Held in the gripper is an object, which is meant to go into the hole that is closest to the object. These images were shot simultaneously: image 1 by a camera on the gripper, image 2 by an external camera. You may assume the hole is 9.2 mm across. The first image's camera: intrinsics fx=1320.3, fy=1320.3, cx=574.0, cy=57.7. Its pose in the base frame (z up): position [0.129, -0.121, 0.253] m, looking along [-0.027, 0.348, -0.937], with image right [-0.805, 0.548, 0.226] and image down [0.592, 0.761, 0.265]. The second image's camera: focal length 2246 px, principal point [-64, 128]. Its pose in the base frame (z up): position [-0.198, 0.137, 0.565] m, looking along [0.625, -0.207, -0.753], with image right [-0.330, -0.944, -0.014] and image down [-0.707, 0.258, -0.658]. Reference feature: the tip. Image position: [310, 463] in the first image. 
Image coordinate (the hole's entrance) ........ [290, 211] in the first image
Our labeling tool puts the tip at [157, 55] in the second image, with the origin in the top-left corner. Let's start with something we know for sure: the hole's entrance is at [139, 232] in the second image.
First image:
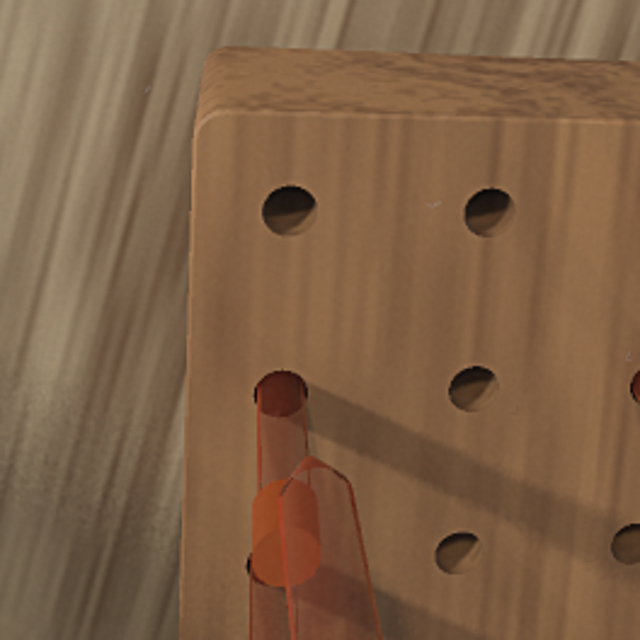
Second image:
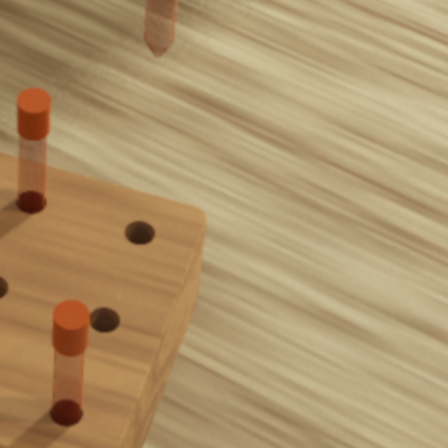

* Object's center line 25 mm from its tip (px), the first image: [332, 608]
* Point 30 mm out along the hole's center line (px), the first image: [295, 287]
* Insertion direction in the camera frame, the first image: [-0.23, -0.27, 0.94]
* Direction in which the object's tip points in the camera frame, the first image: [-0.27, -0.27, 0.93]
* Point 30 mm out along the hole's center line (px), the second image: [145, 167]
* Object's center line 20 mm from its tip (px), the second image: [161, 5]
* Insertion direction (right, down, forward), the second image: [0.01, 0.66, 0.75]
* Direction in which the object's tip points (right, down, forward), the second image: [0.03, 0.63, 0.78]
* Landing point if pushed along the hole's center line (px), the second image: [142, 234]
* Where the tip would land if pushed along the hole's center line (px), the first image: [292, 206]

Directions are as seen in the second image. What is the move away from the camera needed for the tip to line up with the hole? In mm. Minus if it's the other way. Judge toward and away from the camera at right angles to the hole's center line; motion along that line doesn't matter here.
1

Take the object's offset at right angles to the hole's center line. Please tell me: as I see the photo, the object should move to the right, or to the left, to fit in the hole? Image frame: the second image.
To the left

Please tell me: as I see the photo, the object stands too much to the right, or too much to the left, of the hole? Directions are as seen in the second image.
Too much to the right
